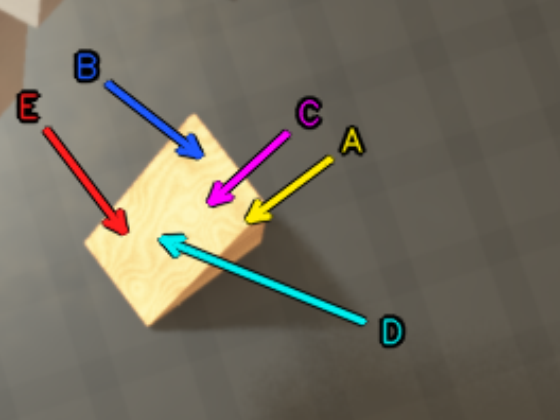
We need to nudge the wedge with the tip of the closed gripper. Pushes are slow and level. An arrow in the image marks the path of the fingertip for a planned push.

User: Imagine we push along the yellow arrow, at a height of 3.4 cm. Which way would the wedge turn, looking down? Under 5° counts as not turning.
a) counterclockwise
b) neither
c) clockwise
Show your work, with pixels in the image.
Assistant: The push goes from (329, 159) to (249, 219).
In the image, it goes mostly left.
The center of mass is at (188, 219). Projected to the push's height, it's at (186, 205).
The push's line passes below the center of mass.
Pushing left, below the center of mass, turns it clockwise.
Answer: c
